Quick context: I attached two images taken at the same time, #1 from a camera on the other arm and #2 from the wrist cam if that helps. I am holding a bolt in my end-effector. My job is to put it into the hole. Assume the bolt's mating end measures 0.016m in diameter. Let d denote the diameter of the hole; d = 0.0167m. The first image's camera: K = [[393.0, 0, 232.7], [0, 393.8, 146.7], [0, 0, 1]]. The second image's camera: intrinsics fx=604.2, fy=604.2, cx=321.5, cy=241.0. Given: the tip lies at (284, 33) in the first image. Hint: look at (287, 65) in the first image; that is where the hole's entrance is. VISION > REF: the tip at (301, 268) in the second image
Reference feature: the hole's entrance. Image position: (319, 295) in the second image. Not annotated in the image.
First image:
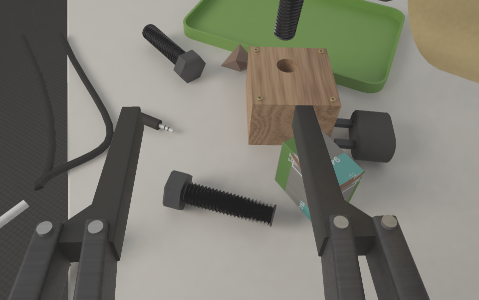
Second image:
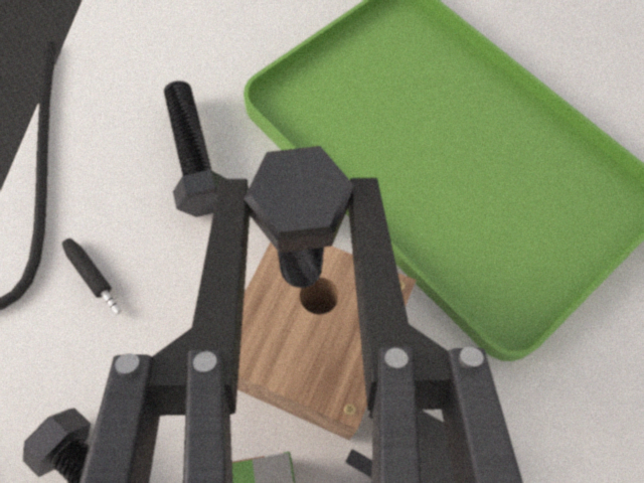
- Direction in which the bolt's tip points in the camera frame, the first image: [-0.07, 0.56, 0.83]
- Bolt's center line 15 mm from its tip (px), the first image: (288, 16)
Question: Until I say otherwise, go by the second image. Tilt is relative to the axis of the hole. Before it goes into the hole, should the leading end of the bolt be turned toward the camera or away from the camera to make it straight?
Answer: toward
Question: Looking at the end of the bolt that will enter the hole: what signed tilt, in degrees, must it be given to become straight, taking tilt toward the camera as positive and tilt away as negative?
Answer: 5°
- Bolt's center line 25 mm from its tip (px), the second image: (300, 248)
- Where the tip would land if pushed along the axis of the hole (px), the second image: (301, 294)
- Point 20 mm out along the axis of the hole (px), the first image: (291, 44)
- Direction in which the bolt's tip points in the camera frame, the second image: [-0.03, 0.31, 0.95]
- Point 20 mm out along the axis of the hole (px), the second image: (320, 279)
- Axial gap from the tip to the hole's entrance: 31 mm
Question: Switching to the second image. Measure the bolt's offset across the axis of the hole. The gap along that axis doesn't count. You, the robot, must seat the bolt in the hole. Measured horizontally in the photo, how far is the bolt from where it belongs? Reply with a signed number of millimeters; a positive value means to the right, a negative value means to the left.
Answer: -7 mm
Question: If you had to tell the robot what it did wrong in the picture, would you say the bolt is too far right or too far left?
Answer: I'd say it's too far left.
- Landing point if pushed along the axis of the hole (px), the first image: (278, 67)
